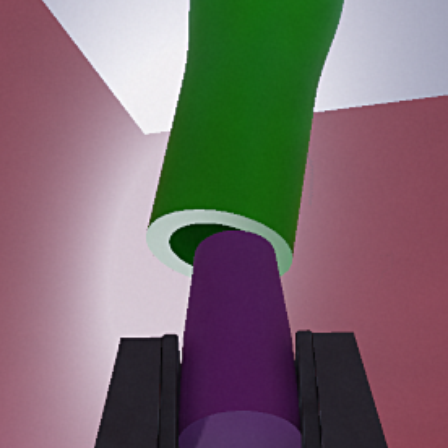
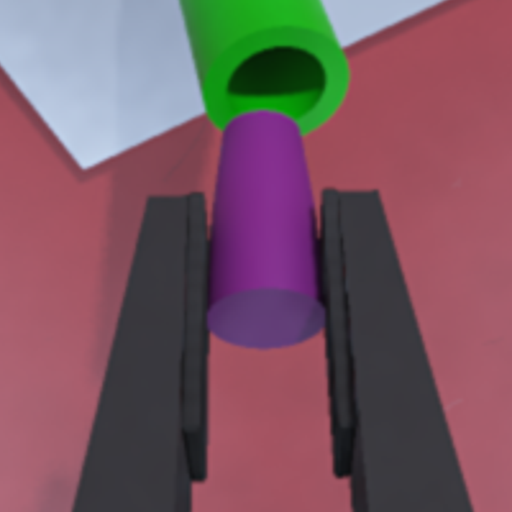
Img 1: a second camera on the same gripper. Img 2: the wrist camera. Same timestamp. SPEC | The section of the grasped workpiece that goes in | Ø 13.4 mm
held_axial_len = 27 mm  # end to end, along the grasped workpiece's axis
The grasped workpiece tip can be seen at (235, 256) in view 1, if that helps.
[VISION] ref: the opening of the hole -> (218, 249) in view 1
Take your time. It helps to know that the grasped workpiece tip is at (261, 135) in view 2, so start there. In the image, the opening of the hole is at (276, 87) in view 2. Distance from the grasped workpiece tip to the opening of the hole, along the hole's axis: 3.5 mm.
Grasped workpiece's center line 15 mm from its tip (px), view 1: (237, 352)
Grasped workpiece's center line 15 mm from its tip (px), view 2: (264, 230)
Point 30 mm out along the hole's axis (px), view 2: (331, 251)
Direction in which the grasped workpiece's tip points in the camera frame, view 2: [-0.02, -0.72, 0.69]
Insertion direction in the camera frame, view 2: [-0.20, -0.57, 0.79]
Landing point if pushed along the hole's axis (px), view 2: (256, 118)
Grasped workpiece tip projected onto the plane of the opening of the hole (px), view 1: (239, 233)
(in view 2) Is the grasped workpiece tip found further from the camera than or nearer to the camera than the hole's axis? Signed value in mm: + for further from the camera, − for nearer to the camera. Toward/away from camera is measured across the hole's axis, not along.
4.3
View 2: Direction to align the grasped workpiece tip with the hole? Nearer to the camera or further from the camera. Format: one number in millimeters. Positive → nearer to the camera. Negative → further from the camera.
4.3
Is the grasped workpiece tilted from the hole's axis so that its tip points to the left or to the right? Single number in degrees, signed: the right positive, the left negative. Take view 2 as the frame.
12
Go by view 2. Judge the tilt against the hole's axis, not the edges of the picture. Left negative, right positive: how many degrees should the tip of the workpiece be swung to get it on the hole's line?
-12°
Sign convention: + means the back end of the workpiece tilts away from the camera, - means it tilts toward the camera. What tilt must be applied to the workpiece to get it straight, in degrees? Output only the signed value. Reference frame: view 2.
-8
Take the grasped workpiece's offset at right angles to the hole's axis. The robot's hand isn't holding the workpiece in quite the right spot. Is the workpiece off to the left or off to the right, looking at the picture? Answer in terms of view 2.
It's off to the left.
